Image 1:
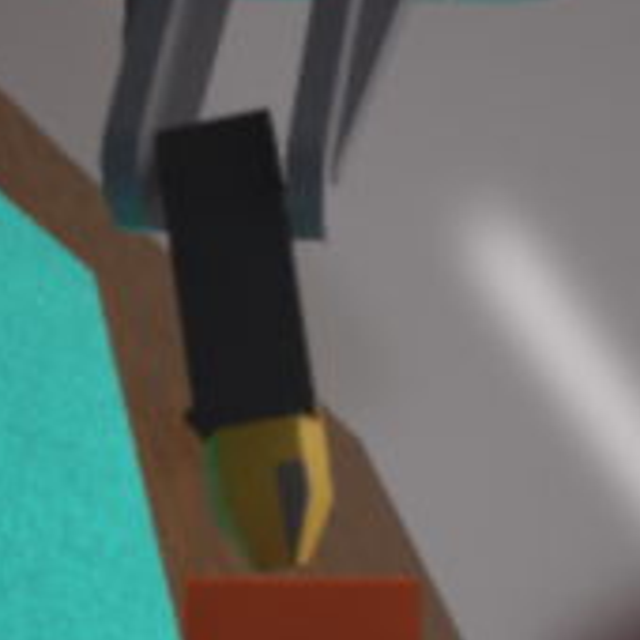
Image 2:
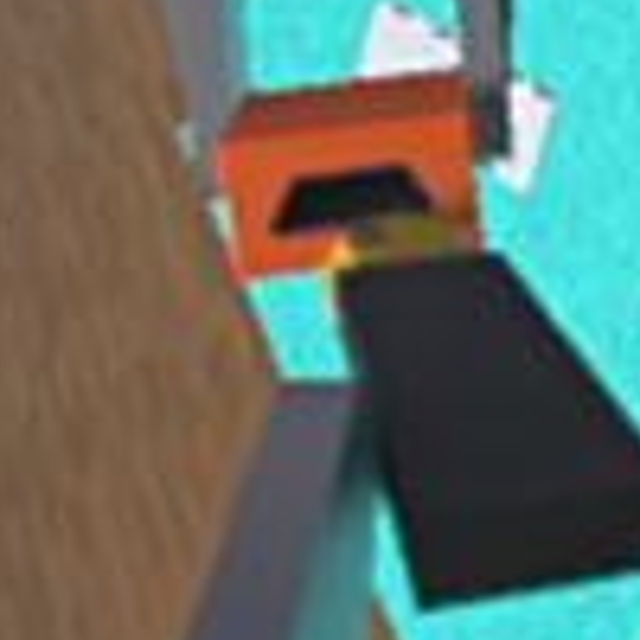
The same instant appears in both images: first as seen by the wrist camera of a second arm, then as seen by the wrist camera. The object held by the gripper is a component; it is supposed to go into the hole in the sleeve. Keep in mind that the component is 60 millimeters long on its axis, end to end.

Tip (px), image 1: (280, 567)
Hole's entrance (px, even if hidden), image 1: (305, 586)
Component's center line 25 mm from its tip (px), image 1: (251, 374)
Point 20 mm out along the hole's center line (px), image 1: (307, 418)
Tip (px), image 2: (387, 225)
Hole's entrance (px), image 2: (353, 198)
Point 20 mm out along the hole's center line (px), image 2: (344, 260)
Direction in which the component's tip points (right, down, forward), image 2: [-0.28, -0.20, 0.94]
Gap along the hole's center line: 2 mm
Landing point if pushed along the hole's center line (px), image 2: (387, 218)
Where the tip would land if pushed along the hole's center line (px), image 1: (280, 588)

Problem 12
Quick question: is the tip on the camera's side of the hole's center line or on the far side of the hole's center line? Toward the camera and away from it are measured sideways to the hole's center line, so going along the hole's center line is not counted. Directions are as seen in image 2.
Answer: Far side

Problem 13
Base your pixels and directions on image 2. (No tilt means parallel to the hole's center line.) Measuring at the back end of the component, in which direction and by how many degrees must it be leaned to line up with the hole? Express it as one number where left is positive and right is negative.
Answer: +9.7°
